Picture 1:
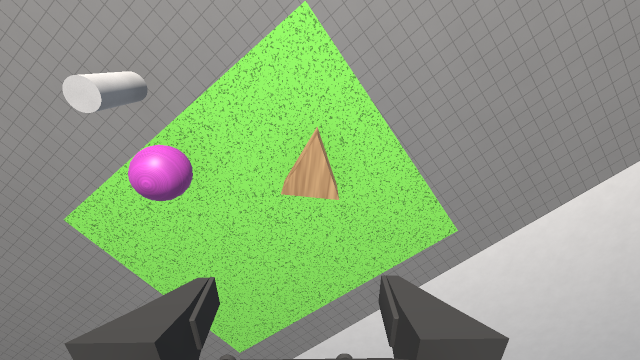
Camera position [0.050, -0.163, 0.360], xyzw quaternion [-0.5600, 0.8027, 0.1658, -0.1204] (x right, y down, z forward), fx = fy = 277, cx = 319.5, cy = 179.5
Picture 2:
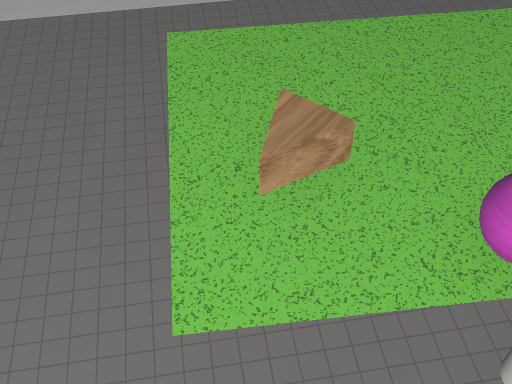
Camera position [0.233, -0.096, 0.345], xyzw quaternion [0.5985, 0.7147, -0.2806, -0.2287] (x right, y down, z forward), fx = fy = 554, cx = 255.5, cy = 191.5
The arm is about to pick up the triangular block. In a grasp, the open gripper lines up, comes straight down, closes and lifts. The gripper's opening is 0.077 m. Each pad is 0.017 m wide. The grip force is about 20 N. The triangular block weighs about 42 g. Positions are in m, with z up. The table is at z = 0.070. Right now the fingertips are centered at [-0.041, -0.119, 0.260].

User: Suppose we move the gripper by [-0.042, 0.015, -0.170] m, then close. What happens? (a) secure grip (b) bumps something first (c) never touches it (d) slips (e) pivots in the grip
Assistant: d

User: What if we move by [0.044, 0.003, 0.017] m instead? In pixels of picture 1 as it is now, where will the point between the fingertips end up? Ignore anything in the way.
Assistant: [242, 242]

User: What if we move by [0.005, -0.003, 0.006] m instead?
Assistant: [300, 288]
